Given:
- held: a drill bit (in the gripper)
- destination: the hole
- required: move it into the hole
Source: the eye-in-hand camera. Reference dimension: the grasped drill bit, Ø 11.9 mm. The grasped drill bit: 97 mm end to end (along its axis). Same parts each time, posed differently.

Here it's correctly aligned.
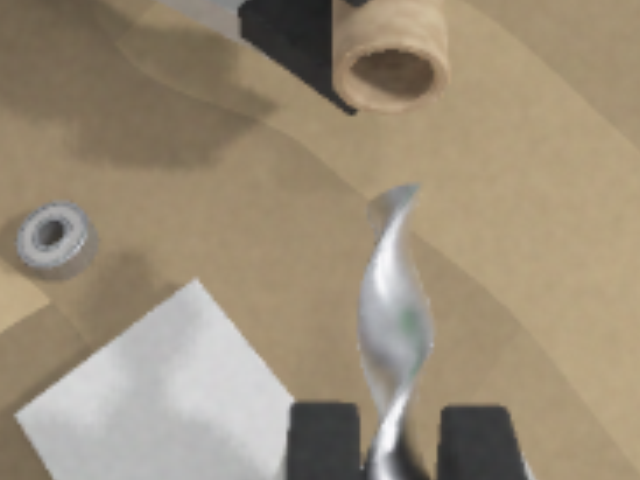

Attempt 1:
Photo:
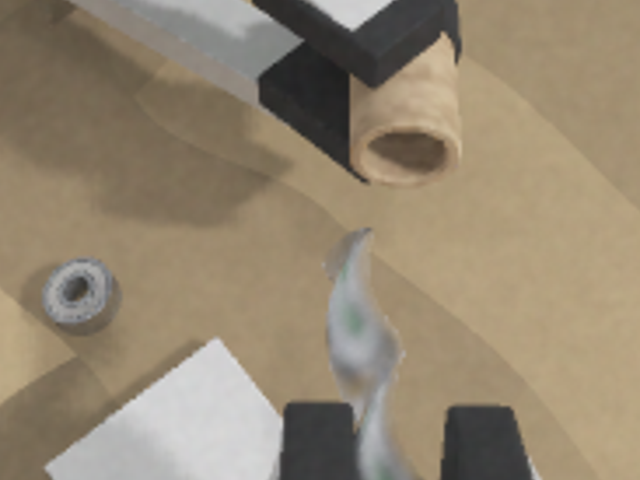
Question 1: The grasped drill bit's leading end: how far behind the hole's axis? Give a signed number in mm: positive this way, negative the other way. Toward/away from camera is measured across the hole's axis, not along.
-2
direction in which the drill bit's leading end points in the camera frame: [-0.09, -0.78, 0.63]
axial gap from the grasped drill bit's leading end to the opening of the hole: 21 mm

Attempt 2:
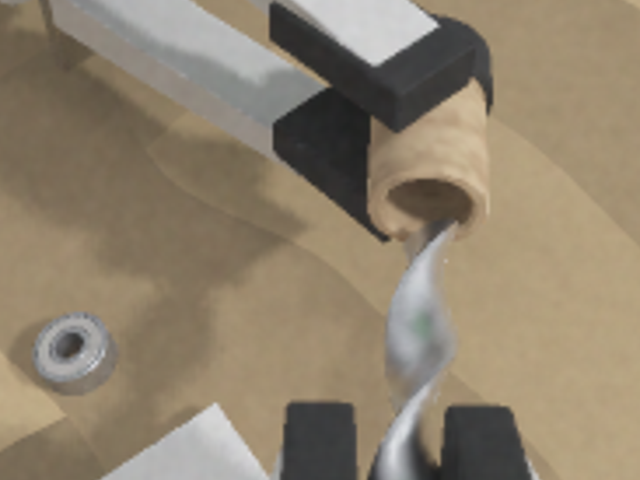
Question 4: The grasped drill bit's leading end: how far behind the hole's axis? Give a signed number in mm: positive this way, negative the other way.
4
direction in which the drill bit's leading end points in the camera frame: [0.14, -0.82, 0.55]
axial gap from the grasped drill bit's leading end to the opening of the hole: 2 mm
